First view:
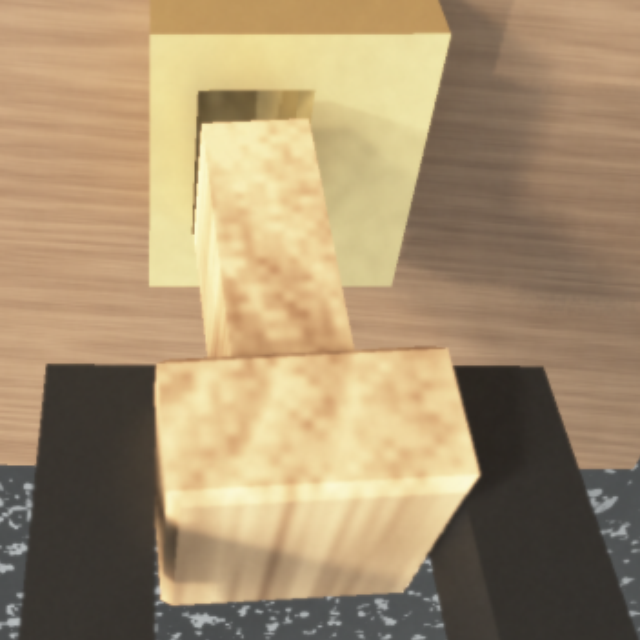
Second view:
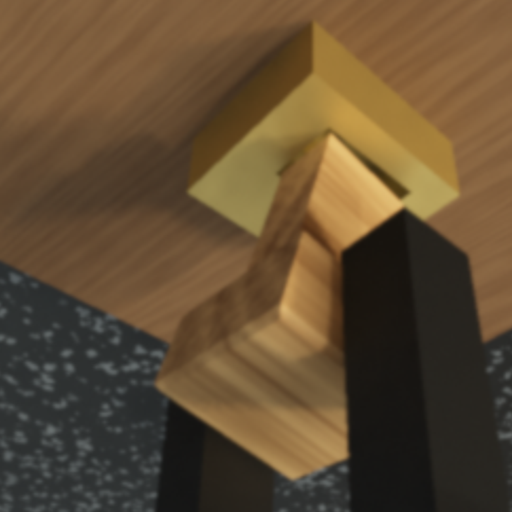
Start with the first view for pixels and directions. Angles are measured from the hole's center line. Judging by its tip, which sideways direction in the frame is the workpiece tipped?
Left
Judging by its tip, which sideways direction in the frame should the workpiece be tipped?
Right
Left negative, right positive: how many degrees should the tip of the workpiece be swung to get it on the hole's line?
2°
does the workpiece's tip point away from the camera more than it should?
no
